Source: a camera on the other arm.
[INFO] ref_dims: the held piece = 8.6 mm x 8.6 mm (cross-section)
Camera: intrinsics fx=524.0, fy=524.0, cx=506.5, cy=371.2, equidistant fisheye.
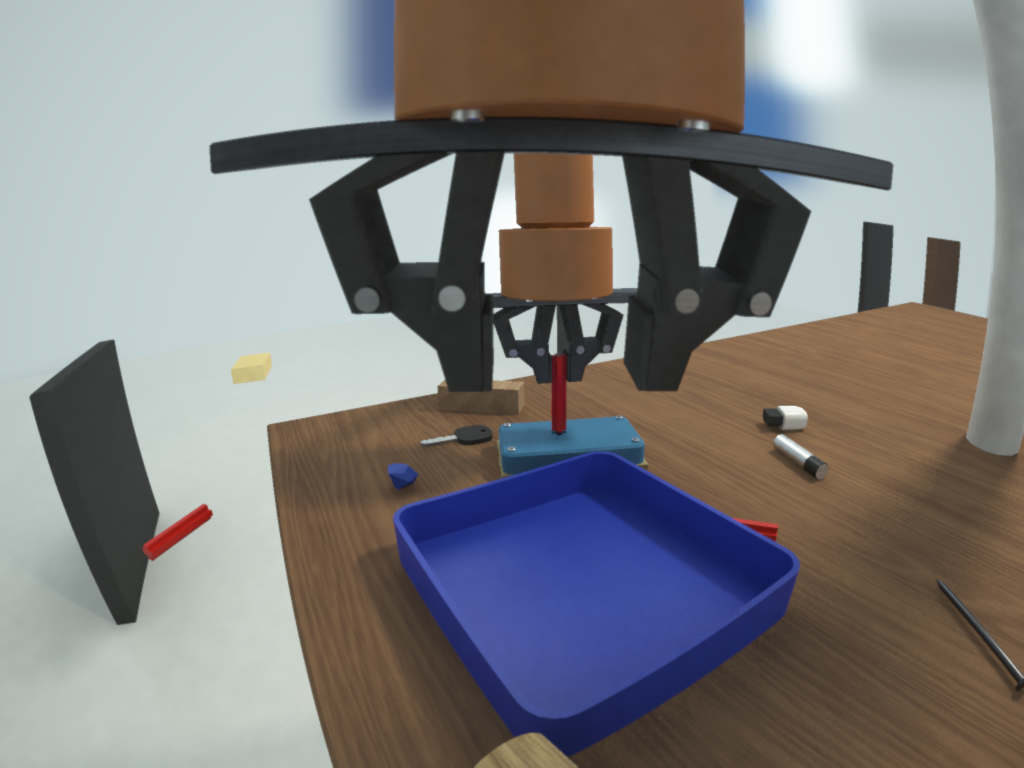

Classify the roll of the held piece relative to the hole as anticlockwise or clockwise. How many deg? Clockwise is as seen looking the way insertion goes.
Hard to tell from this view: probably between 24° clockwise and 9° anticlockwise. I'd look again from closer, or from another side.

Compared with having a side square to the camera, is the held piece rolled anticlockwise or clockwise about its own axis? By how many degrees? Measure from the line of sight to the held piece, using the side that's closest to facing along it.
Unclear from this view: somewhere between 14° clockwise and 18° anticlockwise. A closer look or another angle would help.

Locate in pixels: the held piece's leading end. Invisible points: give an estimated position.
(558, 429)

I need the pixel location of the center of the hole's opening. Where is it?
(558, 432)

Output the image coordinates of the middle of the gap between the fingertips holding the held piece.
(557, 378)

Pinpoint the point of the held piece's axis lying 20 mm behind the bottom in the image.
(558, 397)

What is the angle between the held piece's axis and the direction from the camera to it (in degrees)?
66

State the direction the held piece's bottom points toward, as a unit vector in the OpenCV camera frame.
[0.04, 0.96, 0.29]

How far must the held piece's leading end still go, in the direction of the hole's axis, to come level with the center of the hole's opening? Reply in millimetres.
2 mm

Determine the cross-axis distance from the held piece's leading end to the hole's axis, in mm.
0

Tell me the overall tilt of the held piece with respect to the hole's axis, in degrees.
0
